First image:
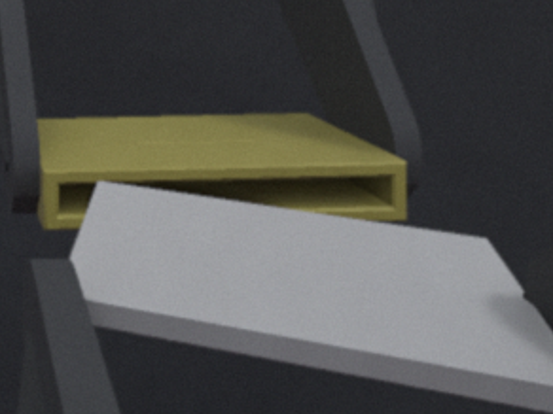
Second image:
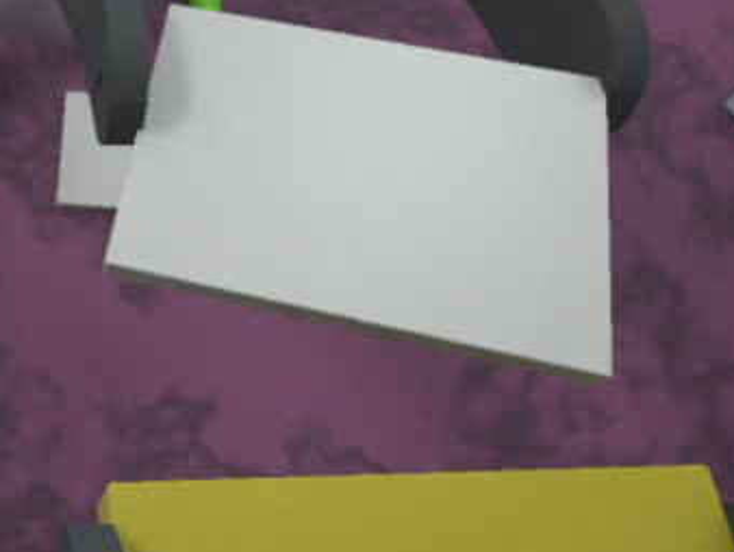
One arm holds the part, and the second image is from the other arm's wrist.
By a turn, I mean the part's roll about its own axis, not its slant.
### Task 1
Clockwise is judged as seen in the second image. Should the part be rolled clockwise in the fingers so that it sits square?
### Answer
Yes
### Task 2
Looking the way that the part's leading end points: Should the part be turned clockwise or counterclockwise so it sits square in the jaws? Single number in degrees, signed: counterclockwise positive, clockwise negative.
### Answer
4
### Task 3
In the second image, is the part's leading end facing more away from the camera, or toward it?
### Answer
Toward
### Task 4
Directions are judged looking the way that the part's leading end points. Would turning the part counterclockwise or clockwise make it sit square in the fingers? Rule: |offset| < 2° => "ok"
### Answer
Counterclockwise
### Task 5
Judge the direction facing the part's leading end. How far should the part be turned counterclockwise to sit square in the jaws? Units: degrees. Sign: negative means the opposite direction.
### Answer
-4
